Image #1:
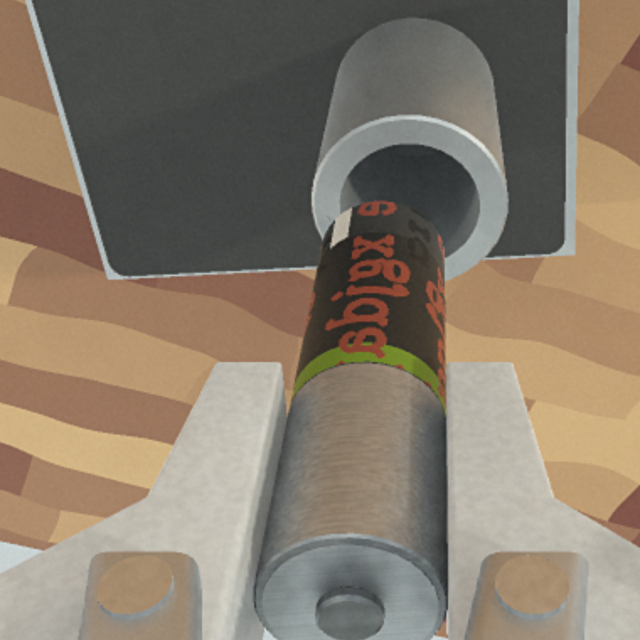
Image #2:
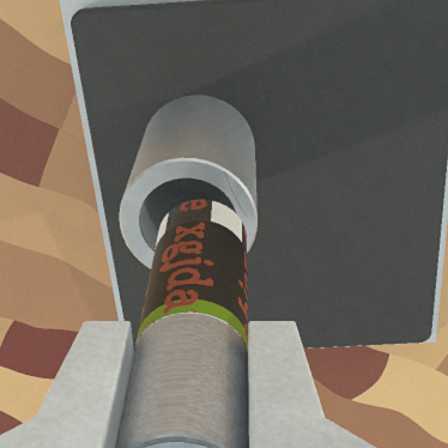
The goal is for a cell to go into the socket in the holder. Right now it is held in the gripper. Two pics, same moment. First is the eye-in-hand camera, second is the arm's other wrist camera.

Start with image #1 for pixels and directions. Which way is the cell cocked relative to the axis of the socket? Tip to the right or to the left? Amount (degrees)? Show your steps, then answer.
Tip at (383, 254)
50 mm back along its center line: (350, 606)
If it were straight, that would be at (352, 618)
The difference has a component of 2.6 px to the left
At about 13.69 px/mm, that's 2.6 / 13.69 = 0.2 mm
Its back end leans asin(0.2 / 50) = 0° that way
Answer: 0°
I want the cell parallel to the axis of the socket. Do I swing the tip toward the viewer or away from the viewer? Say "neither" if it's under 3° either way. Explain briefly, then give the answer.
Tip at (383, 254)
50 mm back along its center line: (350, 606)
If it were straight, that would be at (352, 618)
The difference has a component of 10.8 px toward the viewer
At about 8.81 px/mm, that's 10.8 / 8.81 = 1.2 mm
Its back end leans asin(1.2 / 50) = 1° that way, so its tip points away from the viewer
Answer: neither
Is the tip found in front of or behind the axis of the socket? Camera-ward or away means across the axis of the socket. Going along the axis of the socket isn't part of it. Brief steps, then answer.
Image #1: tip at (383, 254), socket at (409, 207)
Image #2: tip at (202, 237), socket at (188, 223)
Let g be the gap along the axis, d the offset away from image #1's camera, and s the offset to the right in image #1
s ≈ -2.8 mm
In image #1 it looks 5.6 mm out along the axis: 0.49 g + 0.87 d + 0.02 s = 5.6
In image #2 it looks 2.0 mm out along the axis: 0.47 g - 0.88 d + 0.08 s = 2.0
Solving: g = 8.2 mm, d = 1.9 mm
Answer: behind
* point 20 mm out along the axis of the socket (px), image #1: (405, 301)
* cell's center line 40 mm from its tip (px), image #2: (186, 415)
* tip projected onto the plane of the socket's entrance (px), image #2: (205, 214)
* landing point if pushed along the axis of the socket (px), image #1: (386, 218)
